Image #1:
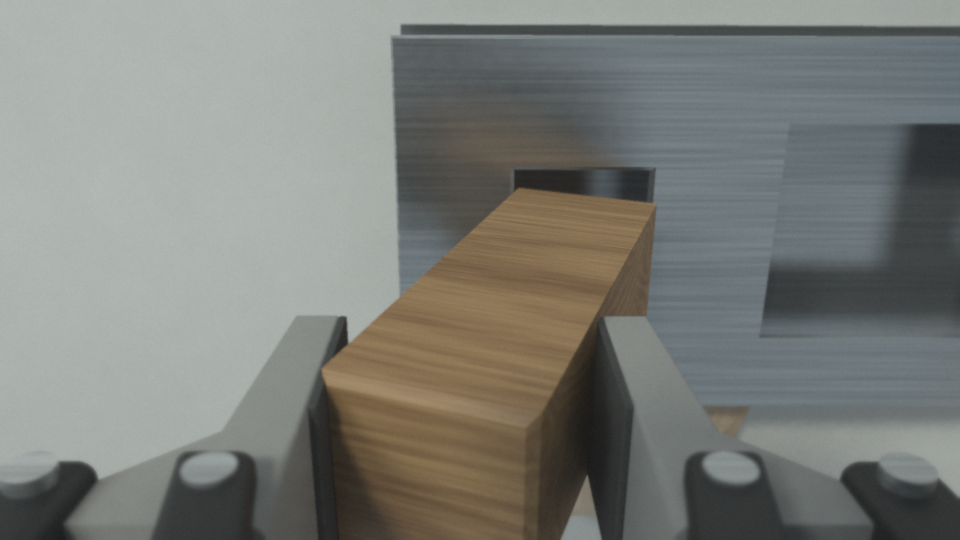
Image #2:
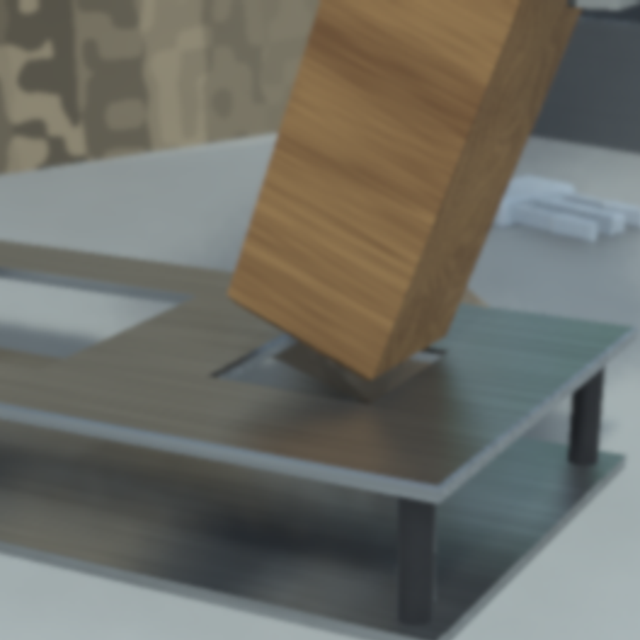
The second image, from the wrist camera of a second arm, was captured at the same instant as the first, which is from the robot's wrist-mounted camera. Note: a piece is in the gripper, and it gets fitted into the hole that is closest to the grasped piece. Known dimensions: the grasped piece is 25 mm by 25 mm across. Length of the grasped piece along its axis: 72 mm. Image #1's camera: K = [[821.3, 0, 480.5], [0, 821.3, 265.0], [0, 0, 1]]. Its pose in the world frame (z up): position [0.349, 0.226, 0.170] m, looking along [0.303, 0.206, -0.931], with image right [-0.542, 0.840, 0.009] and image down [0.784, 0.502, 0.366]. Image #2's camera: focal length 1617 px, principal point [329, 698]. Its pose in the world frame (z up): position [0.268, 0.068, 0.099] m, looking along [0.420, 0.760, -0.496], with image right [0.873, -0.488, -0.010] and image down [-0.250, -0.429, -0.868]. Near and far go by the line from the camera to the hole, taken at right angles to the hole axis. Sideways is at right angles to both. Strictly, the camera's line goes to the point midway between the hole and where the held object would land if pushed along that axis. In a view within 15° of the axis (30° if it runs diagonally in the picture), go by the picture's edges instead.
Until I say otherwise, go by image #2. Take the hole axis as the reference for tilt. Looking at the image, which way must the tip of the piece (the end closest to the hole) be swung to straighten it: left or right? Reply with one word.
right
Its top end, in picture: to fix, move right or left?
left
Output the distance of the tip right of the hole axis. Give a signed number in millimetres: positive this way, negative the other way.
+1.0
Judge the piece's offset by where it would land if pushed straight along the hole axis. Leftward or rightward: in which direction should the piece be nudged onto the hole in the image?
Leftward
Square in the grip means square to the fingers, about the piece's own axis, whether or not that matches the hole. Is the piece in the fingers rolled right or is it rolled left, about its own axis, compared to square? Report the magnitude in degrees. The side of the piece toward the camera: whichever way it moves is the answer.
0°
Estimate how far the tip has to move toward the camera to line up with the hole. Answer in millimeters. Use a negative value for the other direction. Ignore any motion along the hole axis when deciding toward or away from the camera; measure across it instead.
+2.4
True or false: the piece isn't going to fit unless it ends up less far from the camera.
True
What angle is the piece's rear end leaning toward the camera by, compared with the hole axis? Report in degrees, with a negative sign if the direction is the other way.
+9
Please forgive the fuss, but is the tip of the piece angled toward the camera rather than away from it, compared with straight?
No
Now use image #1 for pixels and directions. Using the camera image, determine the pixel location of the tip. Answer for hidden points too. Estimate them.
[583, 258]
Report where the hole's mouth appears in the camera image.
[579, 235]
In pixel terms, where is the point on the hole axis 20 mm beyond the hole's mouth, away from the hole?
[594, 275]
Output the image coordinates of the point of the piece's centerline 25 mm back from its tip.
[545, 315]
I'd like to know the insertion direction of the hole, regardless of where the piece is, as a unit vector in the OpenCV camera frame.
[-0.01, -0.37, 0.93]
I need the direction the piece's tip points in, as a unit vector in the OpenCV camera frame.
[0.35, -0.37, 0.86]
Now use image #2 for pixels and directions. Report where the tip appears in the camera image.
[337, 323]
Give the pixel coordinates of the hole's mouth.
[330, 363]
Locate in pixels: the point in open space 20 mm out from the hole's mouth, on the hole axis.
[329, 225]
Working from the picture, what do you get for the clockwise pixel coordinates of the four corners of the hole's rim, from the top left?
[212, 375], [297, 328], [444, 351], [368, 401]
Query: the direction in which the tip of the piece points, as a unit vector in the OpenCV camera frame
[-0.32, 0.74, 0.59]
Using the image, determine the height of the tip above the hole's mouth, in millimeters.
5.3 mm
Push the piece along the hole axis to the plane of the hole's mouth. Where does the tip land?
[337, 358]
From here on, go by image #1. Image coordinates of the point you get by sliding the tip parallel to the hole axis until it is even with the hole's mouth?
[580, 248]
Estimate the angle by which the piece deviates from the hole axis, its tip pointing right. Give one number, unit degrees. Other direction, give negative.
+20
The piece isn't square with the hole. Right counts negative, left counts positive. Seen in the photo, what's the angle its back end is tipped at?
20°
